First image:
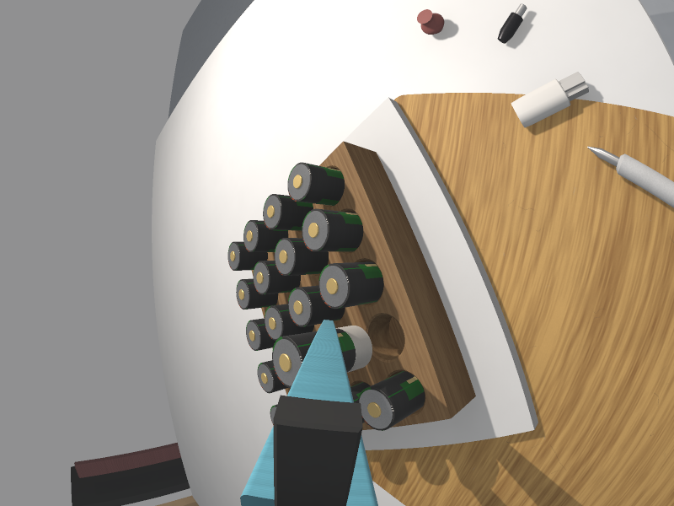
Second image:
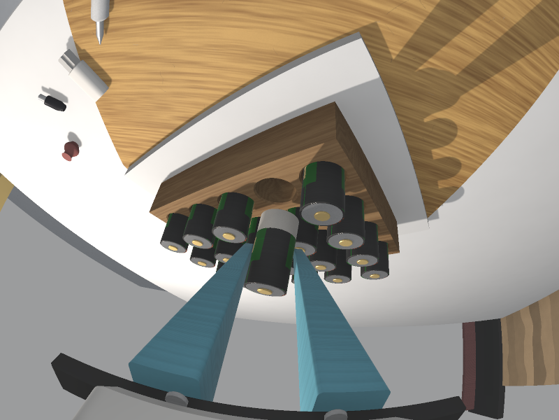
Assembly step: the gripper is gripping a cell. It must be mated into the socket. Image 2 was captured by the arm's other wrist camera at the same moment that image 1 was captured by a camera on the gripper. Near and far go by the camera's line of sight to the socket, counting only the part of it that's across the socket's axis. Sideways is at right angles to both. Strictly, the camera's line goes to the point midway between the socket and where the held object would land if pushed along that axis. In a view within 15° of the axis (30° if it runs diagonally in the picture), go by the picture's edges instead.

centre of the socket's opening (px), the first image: (384, 338)
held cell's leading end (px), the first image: (355, 347)
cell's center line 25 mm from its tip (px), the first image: (324, 354)
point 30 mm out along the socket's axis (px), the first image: (349, 348)
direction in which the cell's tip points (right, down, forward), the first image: [0.71, 0.03, 0.70]
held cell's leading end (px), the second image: (280, 219)
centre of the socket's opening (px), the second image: (275, 192)
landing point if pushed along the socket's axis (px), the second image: (282, 199)
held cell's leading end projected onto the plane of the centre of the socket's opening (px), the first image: (373, 341)
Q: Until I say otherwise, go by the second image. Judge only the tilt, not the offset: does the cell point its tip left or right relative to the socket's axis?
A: right
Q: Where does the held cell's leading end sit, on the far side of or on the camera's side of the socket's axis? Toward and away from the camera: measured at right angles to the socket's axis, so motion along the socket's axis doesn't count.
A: far side
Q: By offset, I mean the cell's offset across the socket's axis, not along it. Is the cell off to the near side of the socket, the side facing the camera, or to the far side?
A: far
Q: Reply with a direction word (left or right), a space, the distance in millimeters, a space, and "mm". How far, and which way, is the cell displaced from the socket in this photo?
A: right 5.7 mm
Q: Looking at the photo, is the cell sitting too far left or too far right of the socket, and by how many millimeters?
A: Too far right, 5.7 mm
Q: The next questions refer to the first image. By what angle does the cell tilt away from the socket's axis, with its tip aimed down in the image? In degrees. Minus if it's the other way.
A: 2.1
